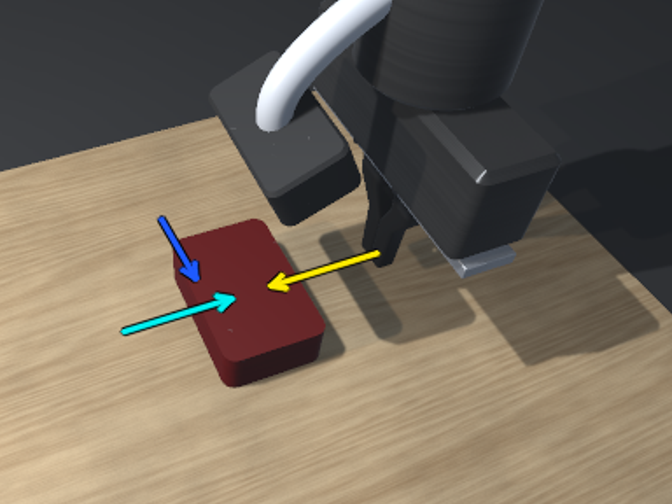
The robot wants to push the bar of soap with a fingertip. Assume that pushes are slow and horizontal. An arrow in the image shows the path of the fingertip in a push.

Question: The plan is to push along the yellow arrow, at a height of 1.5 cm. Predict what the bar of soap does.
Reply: It slides along with almost no turn.
